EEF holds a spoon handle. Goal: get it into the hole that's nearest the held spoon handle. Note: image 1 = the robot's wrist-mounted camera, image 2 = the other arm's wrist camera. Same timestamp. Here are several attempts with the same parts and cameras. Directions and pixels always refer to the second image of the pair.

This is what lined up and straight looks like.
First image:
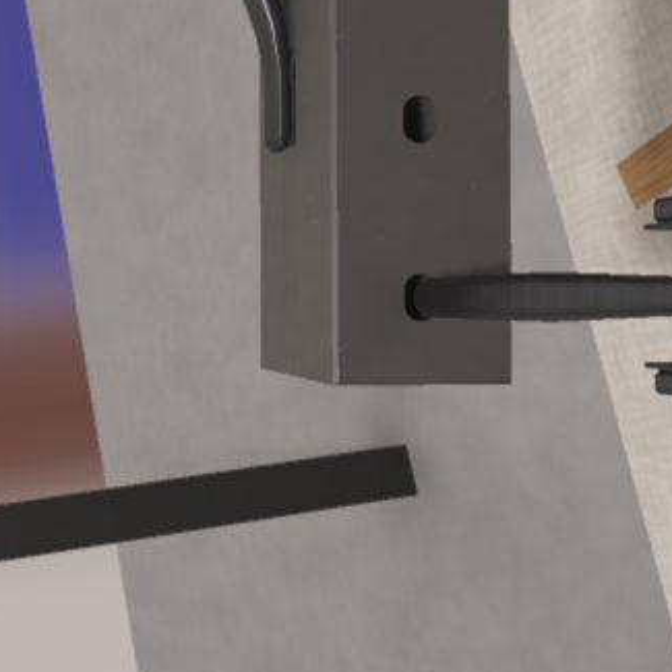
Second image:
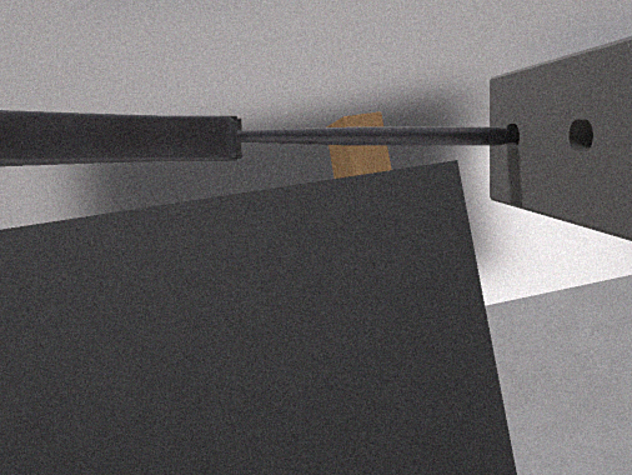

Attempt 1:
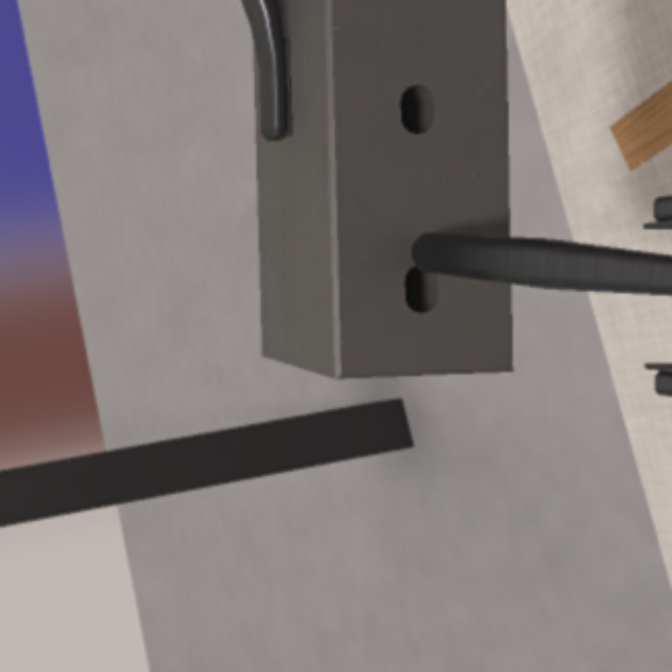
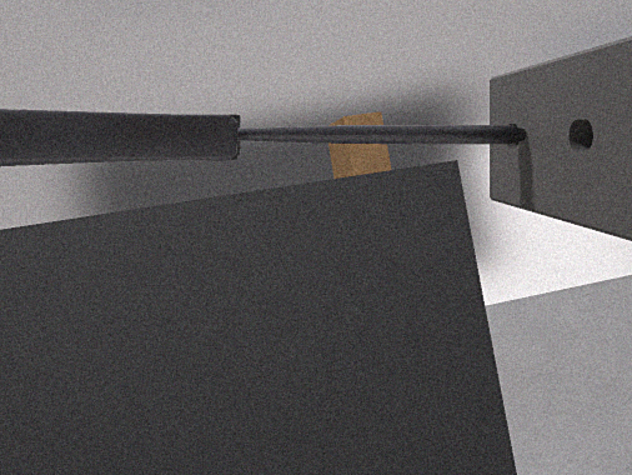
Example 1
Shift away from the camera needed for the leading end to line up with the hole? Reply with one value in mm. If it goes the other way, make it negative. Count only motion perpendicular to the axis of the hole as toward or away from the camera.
8.0
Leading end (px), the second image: (522, 134)
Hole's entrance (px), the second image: (512, 136)
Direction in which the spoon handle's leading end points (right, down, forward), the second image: [1.00, 0.00, -0.06]
